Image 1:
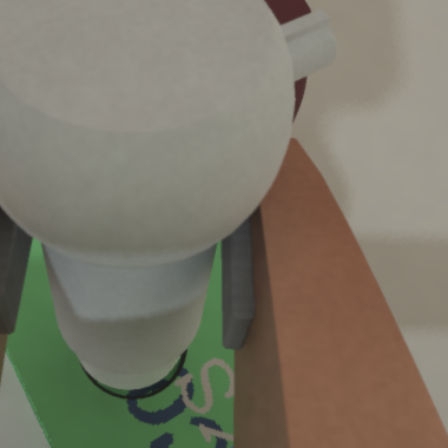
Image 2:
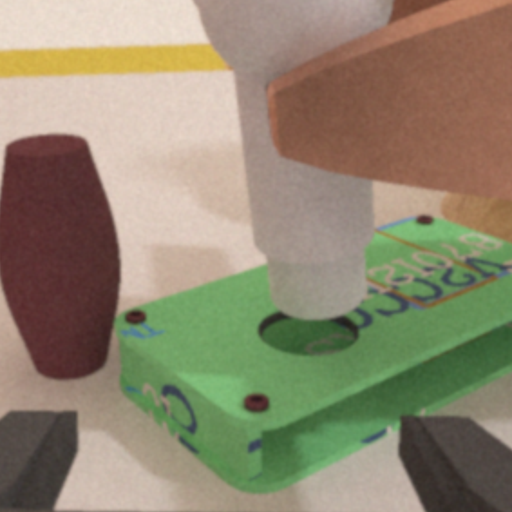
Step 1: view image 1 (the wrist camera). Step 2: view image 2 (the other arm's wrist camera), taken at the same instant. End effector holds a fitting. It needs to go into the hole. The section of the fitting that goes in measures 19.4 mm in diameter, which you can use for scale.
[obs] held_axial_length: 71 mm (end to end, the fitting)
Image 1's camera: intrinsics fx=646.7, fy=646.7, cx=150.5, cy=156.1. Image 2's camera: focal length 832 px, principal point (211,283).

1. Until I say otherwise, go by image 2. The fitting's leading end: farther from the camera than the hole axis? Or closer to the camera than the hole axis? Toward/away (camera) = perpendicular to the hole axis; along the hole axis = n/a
closer

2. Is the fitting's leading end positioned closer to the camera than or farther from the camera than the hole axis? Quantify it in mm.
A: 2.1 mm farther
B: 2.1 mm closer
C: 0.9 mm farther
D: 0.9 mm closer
D

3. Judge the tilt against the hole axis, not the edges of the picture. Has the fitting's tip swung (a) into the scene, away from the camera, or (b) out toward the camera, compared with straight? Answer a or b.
a

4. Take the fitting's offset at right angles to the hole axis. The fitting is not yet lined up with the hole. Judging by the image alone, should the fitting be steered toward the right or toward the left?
Toward the left

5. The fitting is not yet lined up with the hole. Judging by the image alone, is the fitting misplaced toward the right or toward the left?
Toward the right

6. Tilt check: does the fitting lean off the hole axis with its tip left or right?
right
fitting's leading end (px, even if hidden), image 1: (129,336)
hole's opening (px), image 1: (132,341)
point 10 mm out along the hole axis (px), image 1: (137,325)
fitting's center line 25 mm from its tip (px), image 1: (129,268)
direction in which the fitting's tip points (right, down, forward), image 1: [-0.03, 0.62, 0.79]
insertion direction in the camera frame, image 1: [-0.11, 0.52, 0.85]
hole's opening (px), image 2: (308,330)
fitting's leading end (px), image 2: (318,294)
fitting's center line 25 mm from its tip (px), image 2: (309,181)
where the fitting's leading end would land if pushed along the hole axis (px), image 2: (317,332)
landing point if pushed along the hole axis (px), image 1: (125,349)

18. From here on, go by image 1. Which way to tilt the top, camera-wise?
Toward the camera.

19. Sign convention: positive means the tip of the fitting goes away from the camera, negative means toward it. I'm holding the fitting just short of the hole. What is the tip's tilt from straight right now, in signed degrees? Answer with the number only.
-5
